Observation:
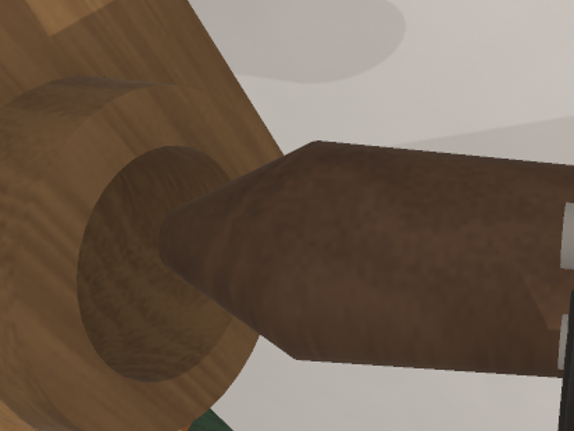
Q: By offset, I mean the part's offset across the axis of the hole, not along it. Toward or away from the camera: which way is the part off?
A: Toward the camera
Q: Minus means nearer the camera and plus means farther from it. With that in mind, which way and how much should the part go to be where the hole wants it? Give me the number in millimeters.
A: +4.8 mm
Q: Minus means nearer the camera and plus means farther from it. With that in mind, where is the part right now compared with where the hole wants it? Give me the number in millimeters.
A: -4.8 mm
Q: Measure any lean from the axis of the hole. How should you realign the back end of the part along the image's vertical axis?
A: Tilt it down
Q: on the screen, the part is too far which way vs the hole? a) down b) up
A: b
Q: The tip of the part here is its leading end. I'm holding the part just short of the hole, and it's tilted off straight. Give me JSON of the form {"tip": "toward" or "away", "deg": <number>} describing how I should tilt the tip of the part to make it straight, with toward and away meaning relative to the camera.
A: {"tip": "away", "deg": 14}
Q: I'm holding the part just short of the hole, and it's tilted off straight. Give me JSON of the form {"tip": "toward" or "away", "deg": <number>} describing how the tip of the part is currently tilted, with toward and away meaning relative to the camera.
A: {"tip": "toward", "deg": 14}
